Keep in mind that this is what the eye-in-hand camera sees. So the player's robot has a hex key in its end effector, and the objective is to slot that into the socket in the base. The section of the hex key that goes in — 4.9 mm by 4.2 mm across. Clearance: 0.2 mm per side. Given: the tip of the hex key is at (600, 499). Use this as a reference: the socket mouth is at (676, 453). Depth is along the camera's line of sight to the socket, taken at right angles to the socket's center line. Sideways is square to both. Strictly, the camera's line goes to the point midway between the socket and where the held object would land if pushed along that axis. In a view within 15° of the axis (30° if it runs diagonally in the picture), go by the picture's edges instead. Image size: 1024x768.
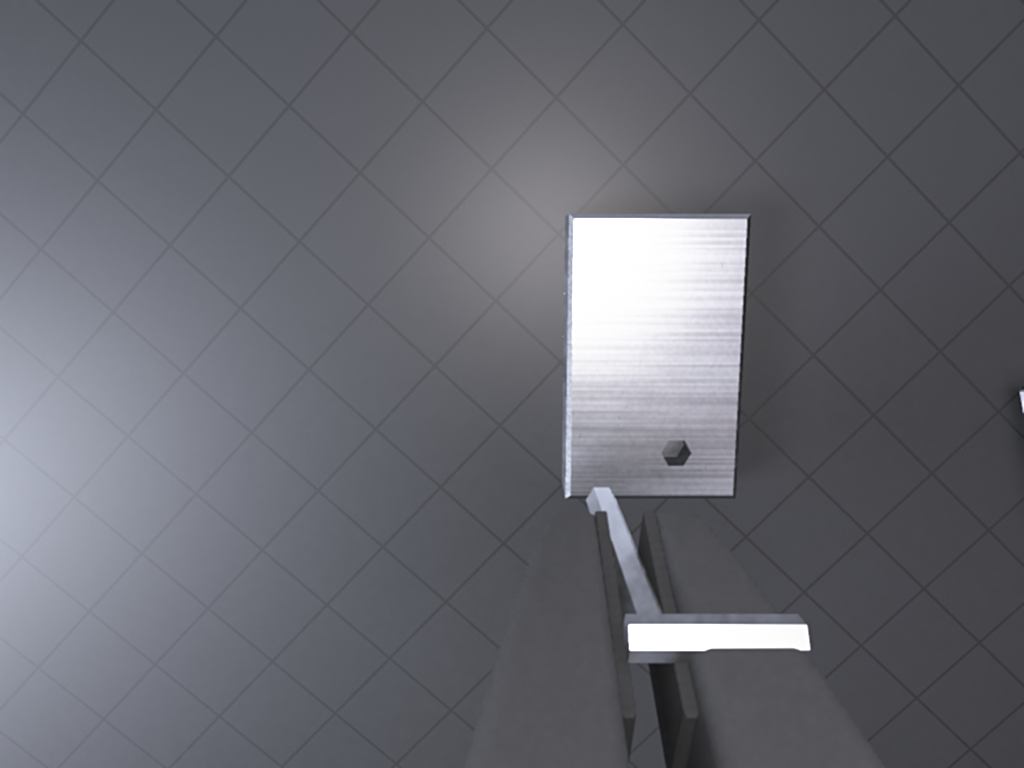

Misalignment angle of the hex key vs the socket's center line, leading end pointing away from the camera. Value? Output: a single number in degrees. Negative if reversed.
0.0
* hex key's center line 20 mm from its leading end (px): (617, 546)
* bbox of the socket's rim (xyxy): [662, 440, 690, 465]
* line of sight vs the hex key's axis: 19.6°
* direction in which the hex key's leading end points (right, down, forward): [0.00, -0.17, 0.98]
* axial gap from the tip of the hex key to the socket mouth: 8.7 mm
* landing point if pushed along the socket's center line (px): (595, 483)
